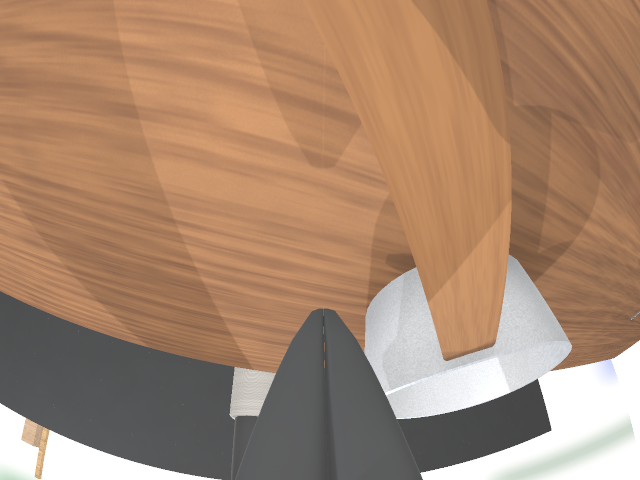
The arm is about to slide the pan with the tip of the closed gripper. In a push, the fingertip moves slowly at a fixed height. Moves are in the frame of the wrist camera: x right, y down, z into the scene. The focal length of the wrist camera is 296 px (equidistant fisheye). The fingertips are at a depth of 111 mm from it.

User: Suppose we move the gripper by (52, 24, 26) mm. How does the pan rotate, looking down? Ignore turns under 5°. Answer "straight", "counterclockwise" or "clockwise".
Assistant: straight
